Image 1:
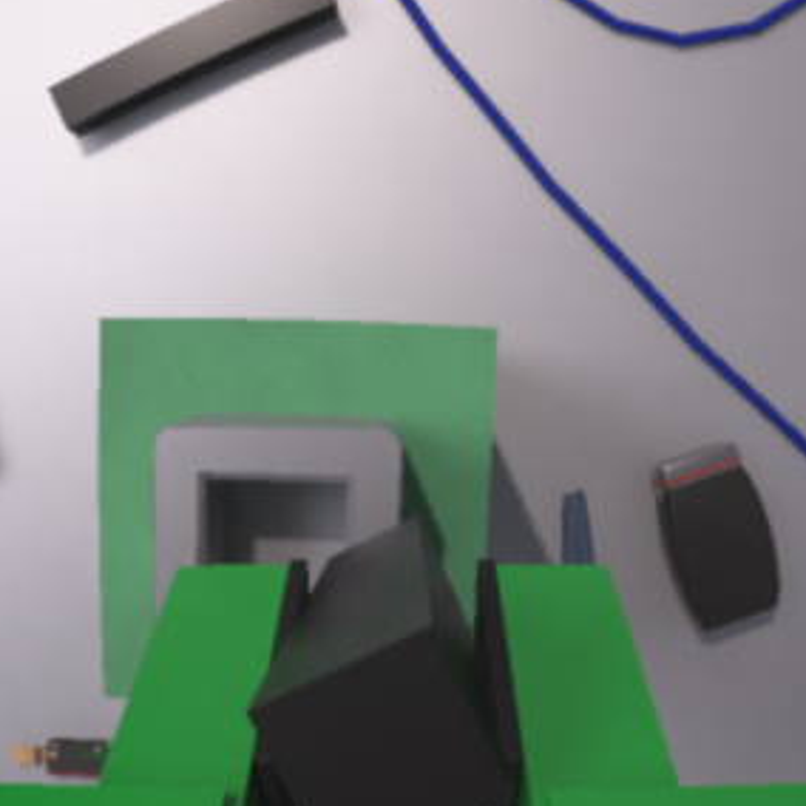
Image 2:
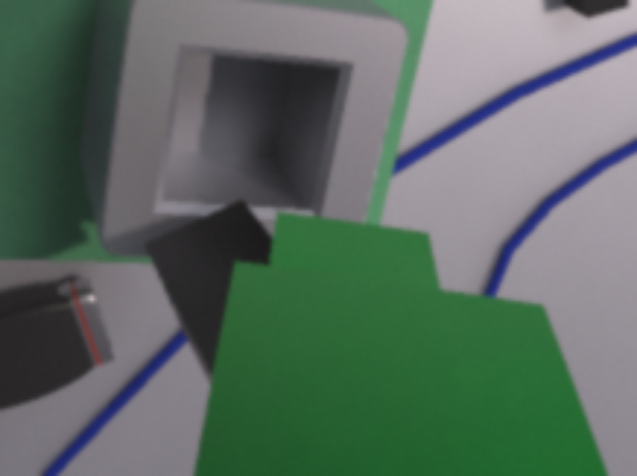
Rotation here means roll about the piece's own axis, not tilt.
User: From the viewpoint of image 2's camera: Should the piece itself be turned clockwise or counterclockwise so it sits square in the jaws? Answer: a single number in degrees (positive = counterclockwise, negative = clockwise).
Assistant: -26
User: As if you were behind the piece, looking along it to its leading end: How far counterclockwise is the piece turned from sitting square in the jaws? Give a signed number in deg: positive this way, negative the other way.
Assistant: 26
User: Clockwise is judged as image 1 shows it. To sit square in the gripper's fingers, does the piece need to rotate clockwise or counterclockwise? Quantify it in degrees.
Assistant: clockwise, 26°
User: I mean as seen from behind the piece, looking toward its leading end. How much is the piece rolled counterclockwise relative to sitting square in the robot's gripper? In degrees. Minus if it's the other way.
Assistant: 26
